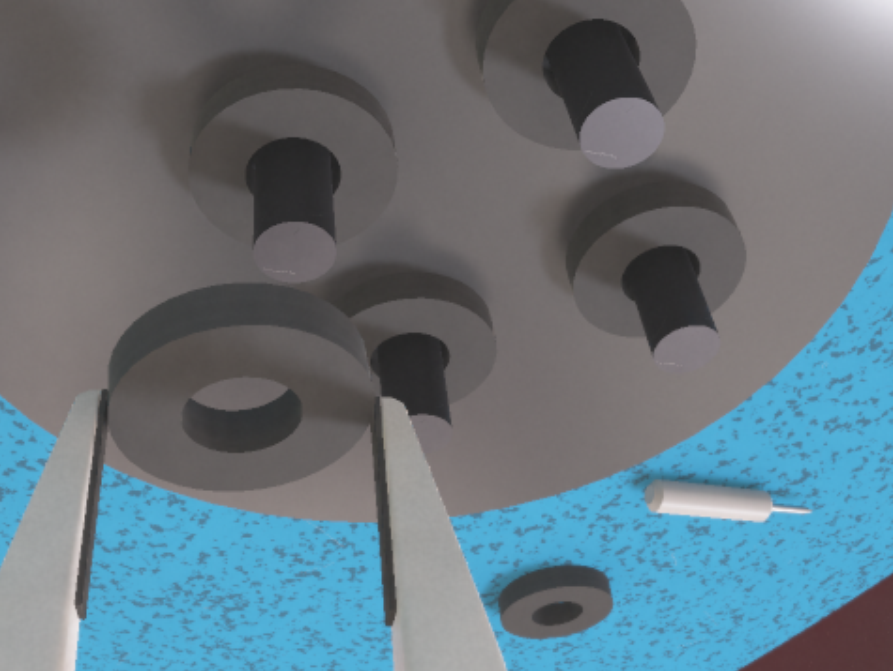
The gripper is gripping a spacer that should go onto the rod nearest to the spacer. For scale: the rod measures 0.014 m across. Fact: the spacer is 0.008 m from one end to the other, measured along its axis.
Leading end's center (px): (237, 373)
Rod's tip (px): (294, 253)
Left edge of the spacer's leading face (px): (108, 382)
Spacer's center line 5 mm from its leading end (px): (240, 399)
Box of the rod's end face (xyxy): [253, 221, 336, 282]
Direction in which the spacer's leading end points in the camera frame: [-0.10, -0.74, 0.66]
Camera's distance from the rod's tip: 17.3 cm
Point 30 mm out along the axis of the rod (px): (297, 391)
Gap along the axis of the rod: 27.9 mm
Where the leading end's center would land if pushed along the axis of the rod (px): (241, 245)
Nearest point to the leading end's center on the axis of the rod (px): (297, 380)
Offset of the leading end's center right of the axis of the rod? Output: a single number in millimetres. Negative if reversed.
-8.9
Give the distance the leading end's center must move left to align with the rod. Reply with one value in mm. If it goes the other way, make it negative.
-8.9
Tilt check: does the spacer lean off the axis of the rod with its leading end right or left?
Left
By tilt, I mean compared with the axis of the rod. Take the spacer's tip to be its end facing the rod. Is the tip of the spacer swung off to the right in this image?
No.
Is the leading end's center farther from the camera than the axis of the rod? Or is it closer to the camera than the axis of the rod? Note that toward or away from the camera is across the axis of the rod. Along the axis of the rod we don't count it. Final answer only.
Closer
